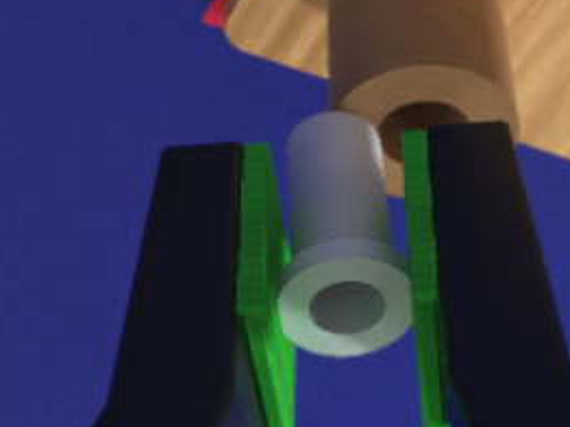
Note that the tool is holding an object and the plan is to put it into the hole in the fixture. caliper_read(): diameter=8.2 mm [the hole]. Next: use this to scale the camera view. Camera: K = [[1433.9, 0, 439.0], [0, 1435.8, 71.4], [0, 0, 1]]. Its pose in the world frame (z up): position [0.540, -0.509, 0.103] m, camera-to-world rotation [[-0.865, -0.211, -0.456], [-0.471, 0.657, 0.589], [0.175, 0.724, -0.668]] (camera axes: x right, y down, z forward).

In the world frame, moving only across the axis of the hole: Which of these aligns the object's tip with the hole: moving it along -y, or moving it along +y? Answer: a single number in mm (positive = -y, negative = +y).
4.1
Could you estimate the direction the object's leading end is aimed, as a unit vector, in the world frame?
[-0.12, 0.11, -0.99]
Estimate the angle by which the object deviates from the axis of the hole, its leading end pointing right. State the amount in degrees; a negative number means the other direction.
-3
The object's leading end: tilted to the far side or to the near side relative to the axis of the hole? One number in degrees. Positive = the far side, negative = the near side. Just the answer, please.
6
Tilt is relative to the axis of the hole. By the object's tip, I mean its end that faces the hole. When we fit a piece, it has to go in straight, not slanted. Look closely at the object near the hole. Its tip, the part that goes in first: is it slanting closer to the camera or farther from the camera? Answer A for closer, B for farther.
B
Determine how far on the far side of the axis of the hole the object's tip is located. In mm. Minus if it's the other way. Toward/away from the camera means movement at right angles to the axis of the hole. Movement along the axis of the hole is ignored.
0.4
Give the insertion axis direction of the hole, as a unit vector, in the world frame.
[-0.13, 0.00, -0.99]
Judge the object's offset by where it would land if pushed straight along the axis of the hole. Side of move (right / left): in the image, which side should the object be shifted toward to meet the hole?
Right
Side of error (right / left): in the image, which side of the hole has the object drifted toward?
Left
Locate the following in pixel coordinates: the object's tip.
(333, 147)
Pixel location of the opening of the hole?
(424, 134)
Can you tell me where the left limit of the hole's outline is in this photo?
(376, 137)
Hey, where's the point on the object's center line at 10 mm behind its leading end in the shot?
(340, 230)
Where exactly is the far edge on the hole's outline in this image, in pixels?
(424, 167)
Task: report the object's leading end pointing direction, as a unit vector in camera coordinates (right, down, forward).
[-0.12, -0.61, 0.78]
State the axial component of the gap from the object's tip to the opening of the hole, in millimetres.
0.6 mm
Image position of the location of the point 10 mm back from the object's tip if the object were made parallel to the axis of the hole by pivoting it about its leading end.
(334, 238)
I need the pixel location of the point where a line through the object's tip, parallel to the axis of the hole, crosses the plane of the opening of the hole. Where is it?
(333, 142)
